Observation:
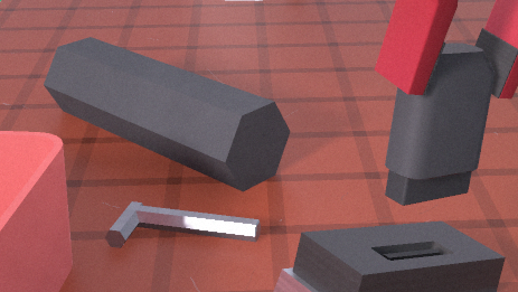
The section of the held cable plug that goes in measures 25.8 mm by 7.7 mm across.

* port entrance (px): (413, 250)
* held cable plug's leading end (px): (427, 194)
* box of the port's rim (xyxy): [369, 241, 455, 260]
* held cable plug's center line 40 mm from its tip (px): (451, 54)
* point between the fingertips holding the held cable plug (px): (445, 84)
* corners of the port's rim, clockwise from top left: (369, 247), (434, 241), (455, 253), (389, 260)
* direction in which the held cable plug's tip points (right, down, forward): [-0.13, 0.97, 0.20]
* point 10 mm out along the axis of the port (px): (421, 216)
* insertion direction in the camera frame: [-0.21, 0.97, 0.13]
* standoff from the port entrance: 17 mm
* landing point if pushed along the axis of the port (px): (412, 251)
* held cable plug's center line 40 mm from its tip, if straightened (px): (461, 54)
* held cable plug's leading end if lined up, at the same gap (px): (427, 193)
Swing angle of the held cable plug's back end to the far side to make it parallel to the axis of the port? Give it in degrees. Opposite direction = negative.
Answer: +5
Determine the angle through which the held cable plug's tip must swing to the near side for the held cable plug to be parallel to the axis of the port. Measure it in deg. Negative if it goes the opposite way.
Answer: +5
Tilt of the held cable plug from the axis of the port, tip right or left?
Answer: right
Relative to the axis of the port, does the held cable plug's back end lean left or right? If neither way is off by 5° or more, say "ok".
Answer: ok
